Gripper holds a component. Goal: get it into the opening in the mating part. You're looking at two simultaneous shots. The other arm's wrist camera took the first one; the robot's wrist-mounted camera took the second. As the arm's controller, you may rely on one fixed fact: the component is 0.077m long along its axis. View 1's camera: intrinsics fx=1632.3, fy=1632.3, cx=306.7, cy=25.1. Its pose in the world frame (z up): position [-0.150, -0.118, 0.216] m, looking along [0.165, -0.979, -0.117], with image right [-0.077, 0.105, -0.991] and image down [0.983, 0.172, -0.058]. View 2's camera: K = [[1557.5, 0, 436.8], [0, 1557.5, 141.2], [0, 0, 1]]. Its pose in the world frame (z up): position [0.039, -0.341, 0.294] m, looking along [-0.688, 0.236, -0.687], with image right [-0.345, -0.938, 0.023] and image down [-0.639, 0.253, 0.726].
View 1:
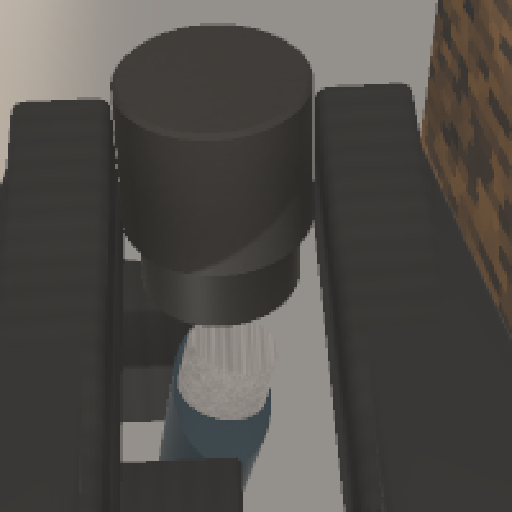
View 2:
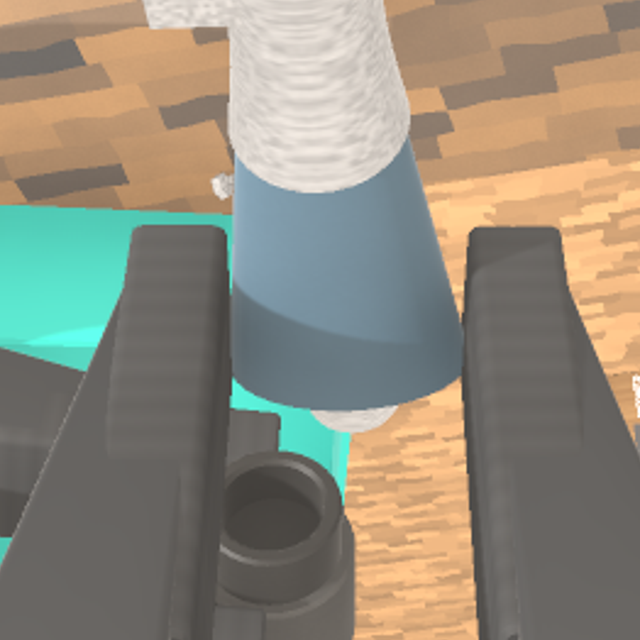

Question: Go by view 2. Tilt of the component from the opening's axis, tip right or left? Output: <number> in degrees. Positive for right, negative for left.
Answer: 4
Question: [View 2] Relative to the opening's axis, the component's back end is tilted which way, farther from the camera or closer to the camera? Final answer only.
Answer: Closer
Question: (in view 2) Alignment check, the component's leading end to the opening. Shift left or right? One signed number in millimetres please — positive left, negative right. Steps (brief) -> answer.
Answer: Tip at (354, 390), opening at (271, 503)
Gap along the axis ≈ 17.6 mm
Pushed straight in, it lands at (352, 496)
Its miss has a component of 81.4 px right
Scale that way ≈ 9.09 px/mm
Offset = 81.4 / 9.09 = 9.0 mm
Answer: 9.0
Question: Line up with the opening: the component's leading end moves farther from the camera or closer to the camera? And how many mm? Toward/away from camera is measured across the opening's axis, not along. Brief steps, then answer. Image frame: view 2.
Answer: View 2: tip at (354, 390), opening at (271, 503)
View 1: tip at (234, 342), opening at (221, 275)
Let g be the gap along the axis, d the offset away from view 2's camera, and s the offset to the right in view 2
s ≈ 9.0 mm
In view 2 it looks 10.9 mm out along the axis: 0.61 g + 0.8 d - 0.03 s = 10.9
In view 1 it looks 1.1 mm across the axis (right is positive): 1.0 d + 0.05 s = 1.1
Solving: g = 17.5 mm, d = 0.7 mm
Answer: Closer, 0.7 mm
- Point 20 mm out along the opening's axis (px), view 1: (228, 418)
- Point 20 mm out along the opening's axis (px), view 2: (266, 382)
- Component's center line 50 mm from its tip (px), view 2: (315, 91)
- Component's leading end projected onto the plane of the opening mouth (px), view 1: (229, 217)
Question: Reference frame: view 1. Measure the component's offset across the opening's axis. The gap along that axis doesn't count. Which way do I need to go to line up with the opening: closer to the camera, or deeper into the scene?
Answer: Closer to the camera.
